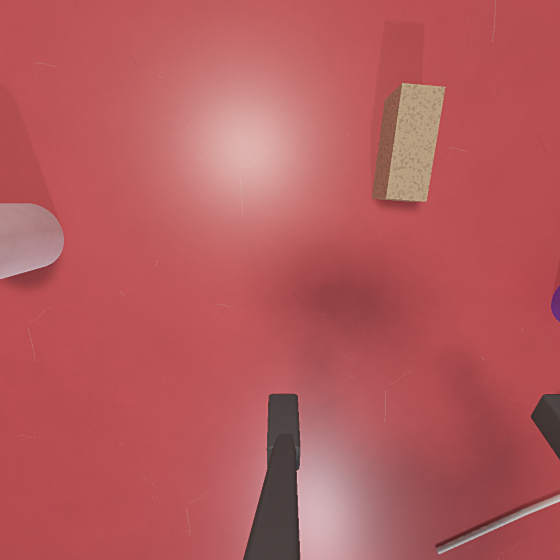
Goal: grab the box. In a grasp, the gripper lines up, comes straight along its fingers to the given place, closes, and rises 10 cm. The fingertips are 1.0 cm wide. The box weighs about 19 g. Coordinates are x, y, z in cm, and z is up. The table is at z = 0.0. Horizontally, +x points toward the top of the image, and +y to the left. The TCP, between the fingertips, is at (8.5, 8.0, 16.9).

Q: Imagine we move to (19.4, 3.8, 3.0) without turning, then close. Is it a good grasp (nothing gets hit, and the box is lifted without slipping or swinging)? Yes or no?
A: Yes
